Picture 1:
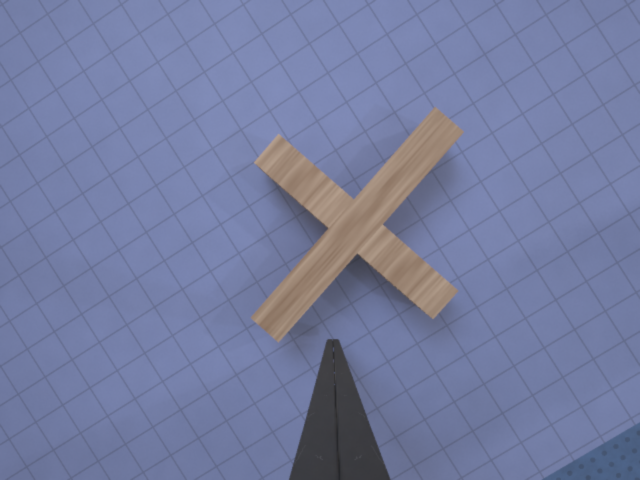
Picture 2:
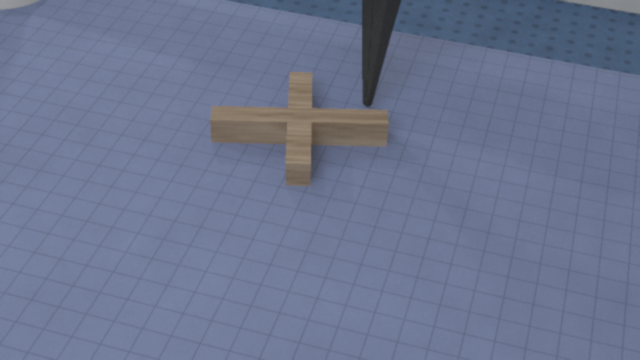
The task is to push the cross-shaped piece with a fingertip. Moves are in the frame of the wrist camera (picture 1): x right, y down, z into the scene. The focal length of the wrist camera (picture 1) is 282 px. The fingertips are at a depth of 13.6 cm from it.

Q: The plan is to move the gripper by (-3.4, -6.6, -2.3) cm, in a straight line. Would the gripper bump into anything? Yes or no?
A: Yes

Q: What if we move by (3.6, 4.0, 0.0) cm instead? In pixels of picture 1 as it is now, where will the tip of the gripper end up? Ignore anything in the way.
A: (406, 424)
